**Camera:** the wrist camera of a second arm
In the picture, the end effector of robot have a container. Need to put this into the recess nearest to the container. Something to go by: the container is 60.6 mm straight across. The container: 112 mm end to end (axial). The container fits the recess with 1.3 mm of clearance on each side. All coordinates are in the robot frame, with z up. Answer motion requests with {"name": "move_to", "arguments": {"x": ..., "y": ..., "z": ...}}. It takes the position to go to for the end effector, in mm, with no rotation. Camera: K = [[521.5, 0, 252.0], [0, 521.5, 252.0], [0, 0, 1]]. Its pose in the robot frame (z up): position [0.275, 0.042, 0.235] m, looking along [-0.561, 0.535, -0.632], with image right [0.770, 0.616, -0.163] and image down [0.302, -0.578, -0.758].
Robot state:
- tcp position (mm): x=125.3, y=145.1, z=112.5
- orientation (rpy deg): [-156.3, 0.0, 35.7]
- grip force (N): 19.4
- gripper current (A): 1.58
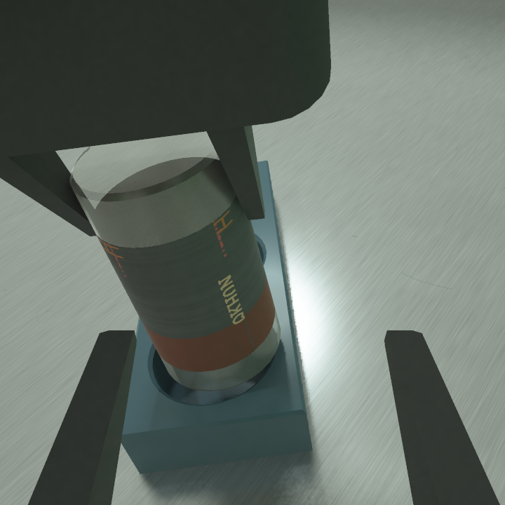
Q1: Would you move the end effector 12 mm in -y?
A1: {"name": "move_to", "arguments": {"x": 125.3, "y": 133.1, "z": 112.5}}

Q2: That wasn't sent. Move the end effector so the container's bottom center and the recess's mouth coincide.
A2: {"name": "move_to", "arguments": {"x": 120.2, "y": 141.2, "z": 108.2}}
